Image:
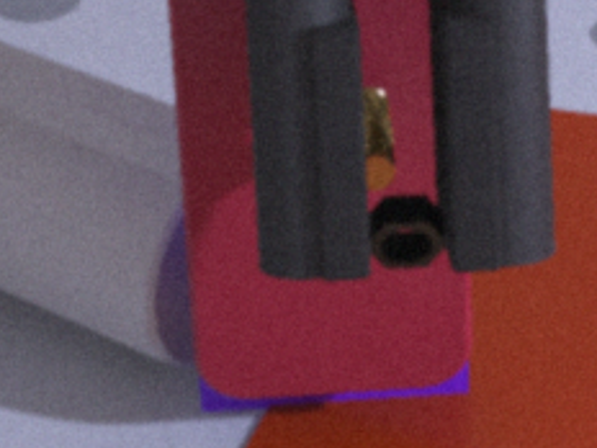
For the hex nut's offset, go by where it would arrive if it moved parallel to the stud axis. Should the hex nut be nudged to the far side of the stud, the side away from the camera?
Yes
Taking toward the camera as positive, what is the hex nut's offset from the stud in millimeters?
2 mm
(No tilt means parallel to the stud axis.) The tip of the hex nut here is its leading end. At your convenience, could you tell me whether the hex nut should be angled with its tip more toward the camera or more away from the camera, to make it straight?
Away
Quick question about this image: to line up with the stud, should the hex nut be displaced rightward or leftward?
It should be displaced leftward.
